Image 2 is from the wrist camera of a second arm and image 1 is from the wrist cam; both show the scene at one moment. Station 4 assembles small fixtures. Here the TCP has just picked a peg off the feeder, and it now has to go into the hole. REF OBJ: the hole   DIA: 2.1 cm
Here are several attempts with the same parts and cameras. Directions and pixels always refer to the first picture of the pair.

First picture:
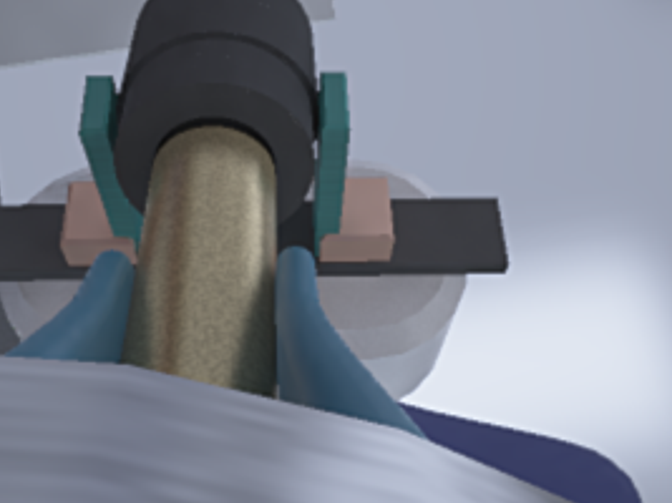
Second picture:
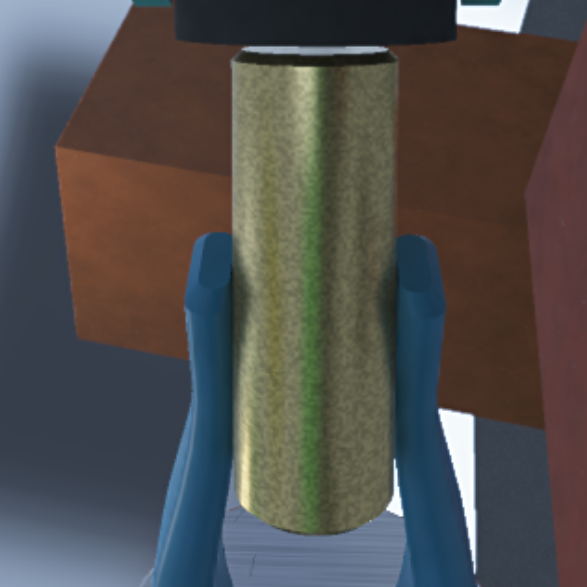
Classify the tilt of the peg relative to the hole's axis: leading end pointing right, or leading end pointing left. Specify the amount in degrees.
0°
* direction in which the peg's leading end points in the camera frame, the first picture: [0.00, -0.54, 0.84]
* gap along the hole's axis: 1.4 mm

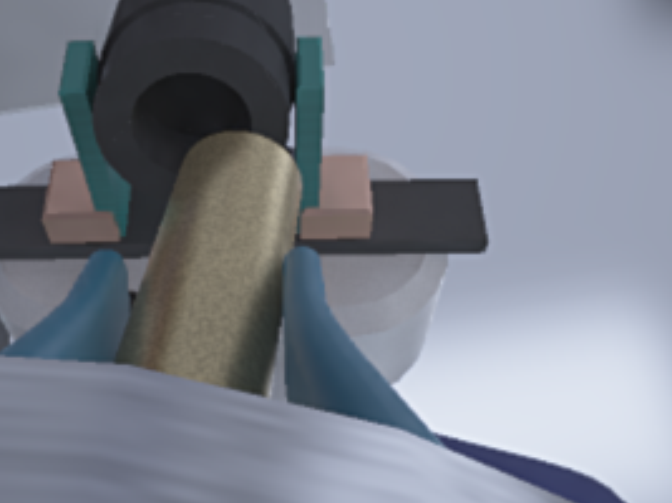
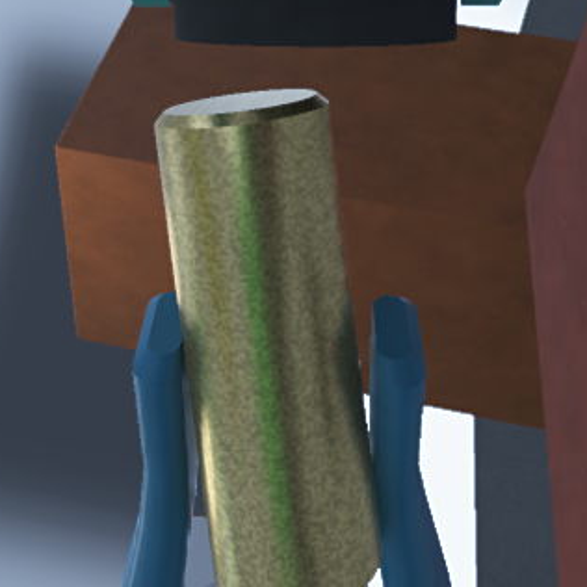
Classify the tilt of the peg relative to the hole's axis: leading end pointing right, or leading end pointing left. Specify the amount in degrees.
7° right
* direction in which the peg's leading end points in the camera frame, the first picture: [0.12, -0.49, 0.86]
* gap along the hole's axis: 7.2 mm

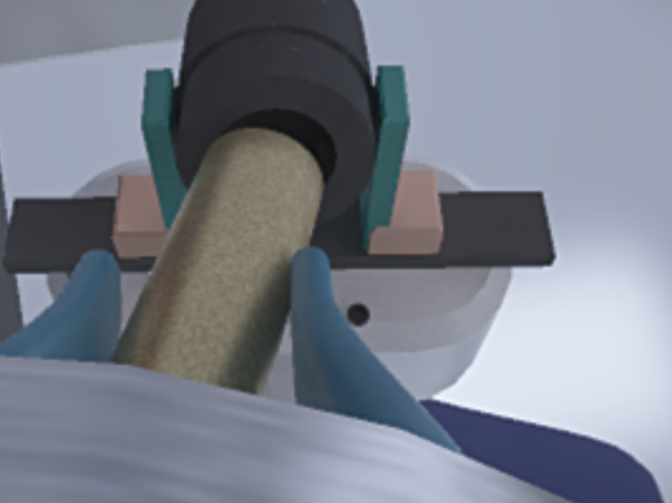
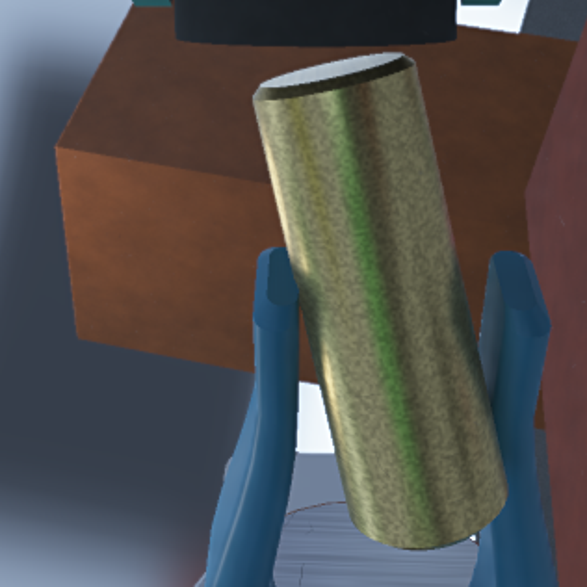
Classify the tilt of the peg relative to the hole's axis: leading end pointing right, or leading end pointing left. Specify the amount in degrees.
13° right
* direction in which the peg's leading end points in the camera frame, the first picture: [0.22, -0.53, 0.82]
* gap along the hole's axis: 4.0 mm
